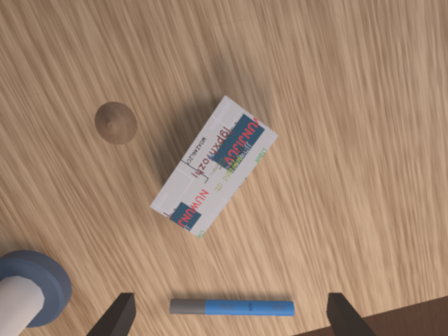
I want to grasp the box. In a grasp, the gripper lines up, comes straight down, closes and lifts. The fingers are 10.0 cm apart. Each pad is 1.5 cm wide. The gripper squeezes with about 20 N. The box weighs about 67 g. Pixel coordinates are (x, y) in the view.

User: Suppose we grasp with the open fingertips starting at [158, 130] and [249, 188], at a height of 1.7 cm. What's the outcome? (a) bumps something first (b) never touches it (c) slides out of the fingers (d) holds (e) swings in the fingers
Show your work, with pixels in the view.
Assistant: Way in: clear.
The fingers overlap it by 2.6 cm from their tips.
Width at the pads: 5.3 cm
Once gripped, the pads press on it head-on.
Weight: about 67 g
Center of mass: [213, 166], 0.1 cm horizontally from the middle of where it's gripped
The pads can hold that.
Answer: d
